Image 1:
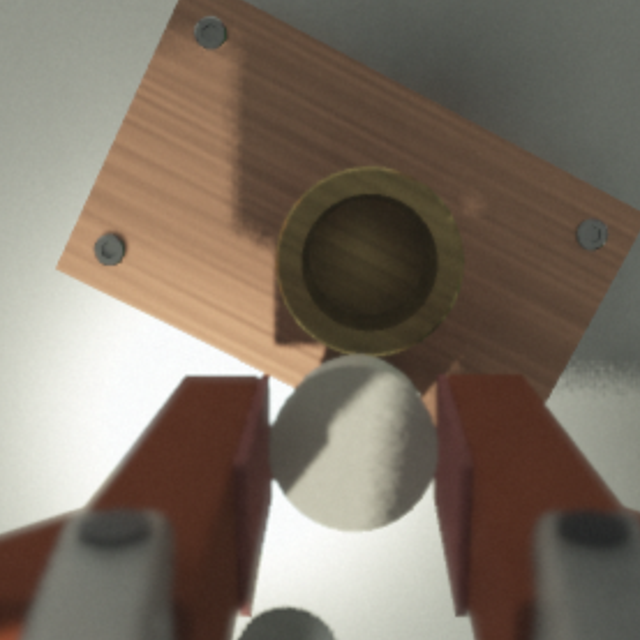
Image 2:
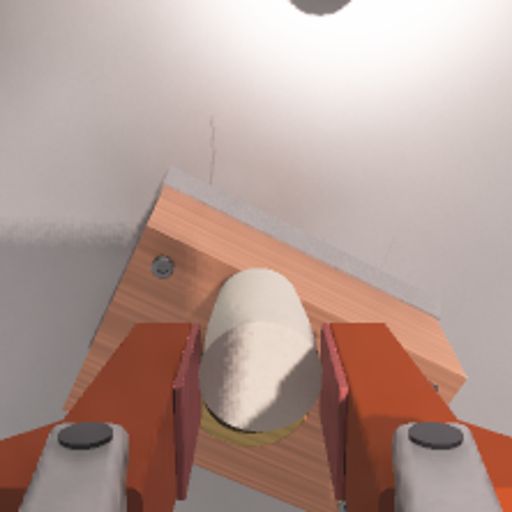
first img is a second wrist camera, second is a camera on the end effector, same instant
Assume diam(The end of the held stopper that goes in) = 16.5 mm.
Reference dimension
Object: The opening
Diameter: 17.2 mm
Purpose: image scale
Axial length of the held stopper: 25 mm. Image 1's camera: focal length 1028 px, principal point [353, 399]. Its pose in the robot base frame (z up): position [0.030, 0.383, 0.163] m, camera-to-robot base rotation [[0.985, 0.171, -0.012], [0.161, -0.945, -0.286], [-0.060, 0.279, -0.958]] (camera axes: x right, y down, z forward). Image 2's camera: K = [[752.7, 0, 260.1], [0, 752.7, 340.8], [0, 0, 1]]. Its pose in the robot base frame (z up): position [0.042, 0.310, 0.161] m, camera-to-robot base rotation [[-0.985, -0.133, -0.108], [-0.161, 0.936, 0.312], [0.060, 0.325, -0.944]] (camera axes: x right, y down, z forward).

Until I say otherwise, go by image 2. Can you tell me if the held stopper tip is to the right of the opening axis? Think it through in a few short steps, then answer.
Leading end at [257, 306], opening at [249, 393]
Gap along the axis ≈ 2.2 mm
Pushed straight in, it lands at [257, 301]
Its miss has a component of 6.6 px to the right
Scale that way ≈ 5.62 px/mm
Offset = 6.6 / 5.62 = 1.2 mm
Final answer: Yes

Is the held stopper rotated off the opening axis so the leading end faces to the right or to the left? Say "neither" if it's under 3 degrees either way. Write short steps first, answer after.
Leading end at [257, 306]
20 mm back along its center line: [260, 361]
If it were straight, that would be at [257, 360]
The difference has a component of 2.8 px to the right
At about 6.85 px/mm, that's 2.8 / 6.85 = 0.4 mm
Its back end leans asin(0.4 / 20) = 1° that way, so its leading end points to the left
Final answer: neither

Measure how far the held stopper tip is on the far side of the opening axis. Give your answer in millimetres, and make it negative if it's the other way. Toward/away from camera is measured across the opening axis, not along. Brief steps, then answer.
Leading end at [257, 306], opening at [249, 393]
Gap along the axis ≈ 2.2 mm
Pushed straight in, it lands at [257, 301]
Its miss has a component of 92.2 px nearer to the camera
Scale that way ≈ 5.04 px/mm
Offset = 92.2 / 5.04 = 18.3 mm
Final answer: -18.3
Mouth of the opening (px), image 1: [369, 263]
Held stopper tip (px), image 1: [357, 409]
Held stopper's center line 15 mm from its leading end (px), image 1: [355, 431]
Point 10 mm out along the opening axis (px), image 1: [371, 266]
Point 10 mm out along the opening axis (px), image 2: [248, 422]
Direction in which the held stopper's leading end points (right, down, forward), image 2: [-0.02, -0.44, 0.90]
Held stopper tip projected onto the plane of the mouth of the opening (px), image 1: [357, 406]
